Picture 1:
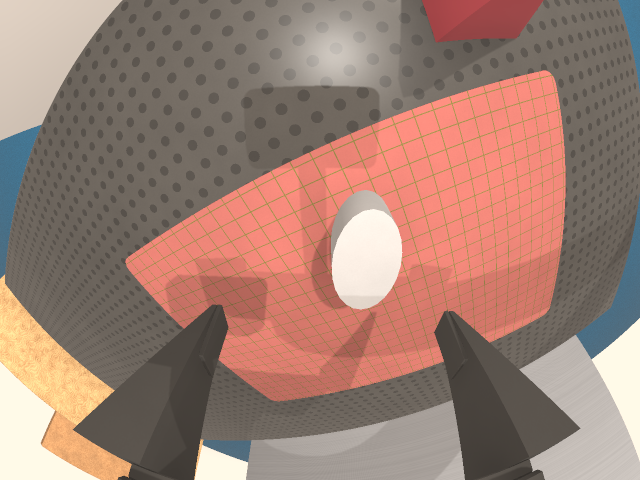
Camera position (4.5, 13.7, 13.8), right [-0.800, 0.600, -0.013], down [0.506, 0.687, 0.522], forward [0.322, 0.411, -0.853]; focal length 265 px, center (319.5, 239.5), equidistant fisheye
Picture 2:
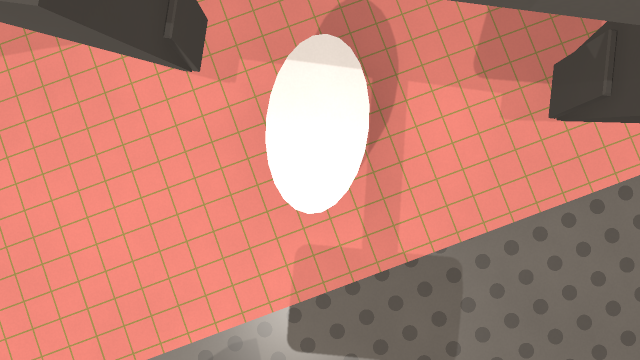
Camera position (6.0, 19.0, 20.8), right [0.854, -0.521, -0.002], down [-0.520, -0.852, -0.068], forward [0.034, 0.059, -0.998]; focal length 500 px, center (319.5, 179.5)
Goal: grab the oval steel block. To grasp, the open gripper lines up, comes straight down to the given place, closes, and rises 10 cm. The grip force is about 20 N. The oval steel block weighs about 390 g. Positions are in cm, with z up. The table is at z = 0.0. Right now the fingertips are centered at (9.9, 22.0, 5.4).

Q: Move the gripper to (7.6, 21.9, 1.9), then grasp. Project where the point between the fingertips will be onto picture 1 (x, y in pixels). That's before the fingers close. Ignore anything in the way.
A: (366, 257)

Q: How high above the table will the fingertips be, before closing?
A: 1.9 cm

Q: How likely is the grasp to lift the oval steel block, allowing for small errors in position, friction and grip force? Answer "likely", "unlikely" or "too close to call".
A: likely

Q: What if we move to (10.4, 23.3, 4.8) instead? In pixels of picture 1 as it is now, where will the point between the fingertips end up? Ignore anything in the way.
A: (340, 331)

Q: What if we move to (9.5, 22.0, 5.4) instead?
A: (342, 319)

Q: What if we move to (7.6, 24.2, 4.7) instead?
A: (393, 316)

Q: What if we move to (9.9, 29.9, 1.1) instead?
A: (390, 332)
